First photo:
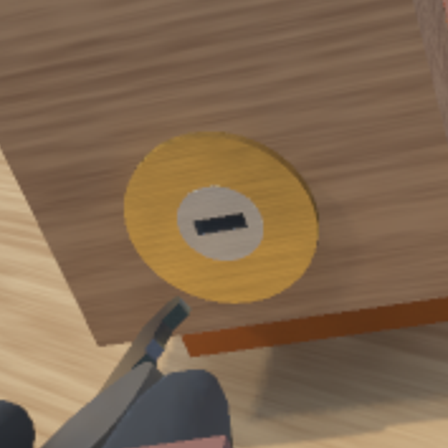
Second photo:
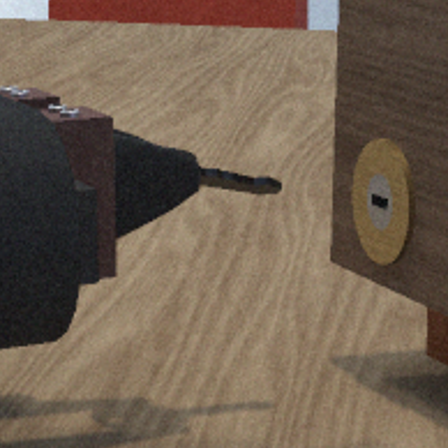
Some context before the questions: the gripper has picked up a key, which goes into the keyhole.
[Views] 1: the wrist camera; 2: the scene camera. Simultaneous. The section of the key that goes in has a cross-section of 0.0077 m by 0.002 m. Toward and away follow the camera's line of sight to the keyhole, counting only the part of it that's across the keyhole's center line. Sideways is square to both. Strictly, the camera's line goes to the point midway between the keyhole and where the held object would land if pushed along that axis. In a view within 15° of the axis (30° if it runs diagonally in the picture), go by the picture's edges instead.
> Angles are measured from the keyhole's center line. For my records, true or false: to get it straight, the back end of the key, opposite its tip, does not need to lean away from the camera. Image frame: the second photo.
False

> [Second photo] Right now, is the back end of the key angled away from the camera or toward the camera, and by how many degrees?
Toward the camera, 4 degrees

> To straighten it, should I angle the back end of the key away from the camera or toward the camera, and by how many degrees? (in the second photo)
Away from the camera, 4 degrees

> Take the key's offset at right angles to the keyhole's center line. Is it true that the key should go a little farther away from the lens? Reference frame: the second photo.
Yes

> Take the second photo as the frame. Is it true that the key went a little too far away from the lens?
No

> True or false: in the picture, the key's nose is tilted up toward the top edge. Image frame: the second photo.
False

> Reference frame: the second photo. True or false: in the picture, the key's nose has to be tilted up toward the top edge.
True

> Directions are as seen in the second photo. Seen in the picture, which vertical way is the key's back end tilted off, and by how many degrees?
Up, 10°

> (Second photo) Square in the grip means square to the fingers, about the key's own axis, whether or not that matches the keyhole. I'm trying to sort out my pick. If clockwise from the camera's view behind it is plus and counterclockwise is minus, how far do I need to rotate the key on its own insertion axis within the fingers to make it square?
27°

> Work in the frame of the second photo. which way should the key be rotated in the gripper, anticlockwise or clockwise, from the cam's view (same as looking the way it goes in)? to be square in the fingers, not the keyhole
clockwise

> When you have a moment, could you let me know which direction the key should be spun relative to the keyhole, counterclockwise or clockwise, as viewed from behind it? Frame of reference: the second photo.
Clockwise

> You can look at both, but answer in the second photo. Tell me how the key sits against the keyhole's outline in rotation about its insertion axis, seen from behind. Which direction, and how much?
Counterclockwise, 27 degrees

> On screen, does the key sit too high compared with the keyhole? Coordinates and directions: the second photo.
Yes

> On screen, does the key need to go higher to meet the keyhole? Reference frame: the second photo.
No

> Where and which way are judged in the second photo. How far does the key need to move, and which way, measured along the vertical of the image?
4.4 mm toward the bottom
